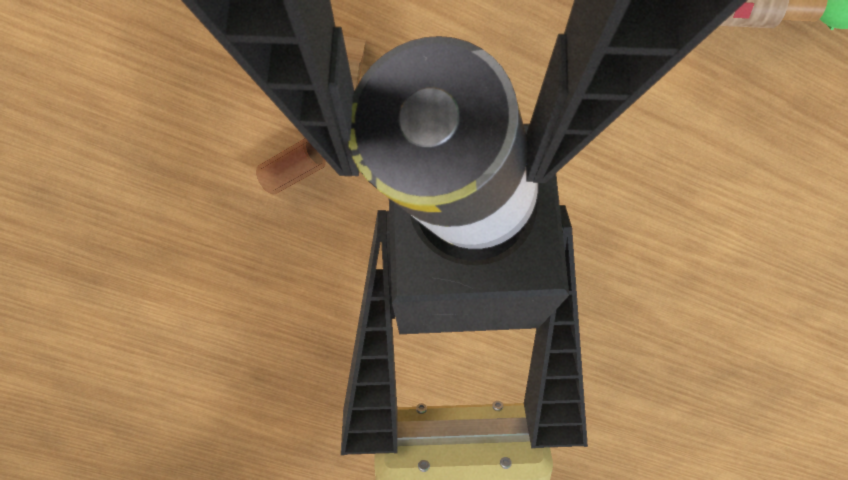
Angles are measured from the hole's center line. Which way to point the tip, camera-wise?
Toward the camera.
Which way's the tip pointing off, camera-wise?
Away from the camera.
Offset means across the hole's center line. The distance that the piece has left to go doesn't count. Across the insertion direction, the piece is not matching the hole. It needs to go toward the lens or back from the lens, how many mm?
Back from the lens, 2.8 mm.
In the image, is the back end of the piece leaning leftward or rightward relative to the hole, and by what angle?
Leftward, 10°
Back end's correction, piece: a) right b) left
a
